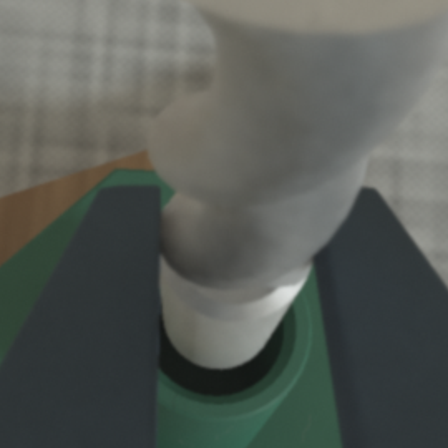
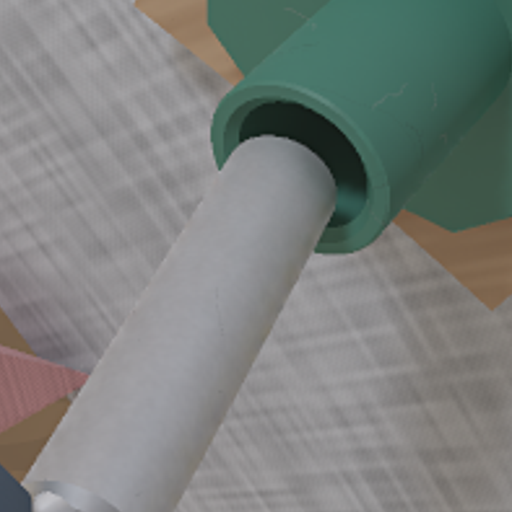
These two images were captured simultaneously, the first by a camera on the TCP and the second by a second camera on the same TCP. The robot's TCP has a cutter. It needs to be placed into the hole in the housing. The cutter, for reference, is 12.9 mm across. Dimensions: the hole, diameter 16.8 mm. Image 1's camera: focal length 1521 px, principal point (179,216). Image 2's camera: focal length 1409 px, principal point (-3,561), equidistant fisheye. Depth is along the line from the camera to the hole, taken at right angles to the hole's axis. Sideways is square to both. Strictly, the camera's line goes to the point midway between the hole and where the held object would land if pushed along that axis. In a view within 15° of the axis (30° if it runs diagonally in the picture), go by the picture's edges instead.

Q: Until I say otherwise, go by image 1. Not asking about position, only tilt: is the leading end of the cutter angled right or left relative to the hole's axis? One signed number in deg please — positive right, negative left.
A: +1

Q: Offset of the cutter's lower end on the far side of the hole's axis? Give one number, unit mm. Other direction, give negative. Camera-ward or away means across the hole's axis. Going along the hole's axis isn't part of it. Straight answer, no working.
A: +1

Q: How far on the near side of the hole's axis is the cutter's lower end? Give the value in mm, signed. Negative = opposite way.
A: -1

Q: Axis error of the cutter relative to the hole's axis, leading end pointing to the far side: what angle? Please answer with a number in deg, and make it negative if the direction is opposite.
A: +12

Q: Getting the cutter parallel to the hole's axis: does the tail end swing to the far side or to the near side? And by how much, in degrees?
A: 12 deg to the far side
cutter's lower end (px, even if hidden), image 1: (218,314)
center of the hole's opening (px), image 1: (215,324)
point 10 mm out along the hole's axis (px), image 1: (227,299)
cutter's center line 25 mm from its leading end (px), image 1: (224,288)
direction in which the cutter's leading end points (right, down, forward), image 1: [0.00, 0.17, 0.99]
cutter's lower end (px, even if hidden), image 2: (285,178)
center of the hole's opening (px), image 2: (296,171)
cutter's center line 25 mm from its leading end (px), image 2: (203,318)
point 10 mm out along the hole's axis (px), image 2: (249,220)
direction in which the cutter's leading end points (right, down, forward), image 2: [0.45, -0.73, 0.50]
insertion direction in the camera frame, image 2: [0.62, -0.68, 0.39]
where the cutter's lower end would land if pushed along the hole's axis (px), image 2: (290,172)
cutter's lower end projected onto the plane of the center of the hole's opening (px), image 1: (216,317)

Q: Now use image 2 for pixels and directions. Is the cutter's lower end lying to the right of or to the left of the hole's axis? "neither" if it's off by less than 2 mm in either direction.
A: neither

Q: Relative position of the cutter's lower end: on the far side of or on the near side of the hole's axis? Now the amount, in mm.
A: 1 mm to the far side

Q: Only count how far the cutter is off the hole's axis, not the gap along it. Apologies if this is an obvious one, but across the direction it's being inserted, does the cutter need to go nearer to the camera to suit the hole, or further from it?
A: nearer
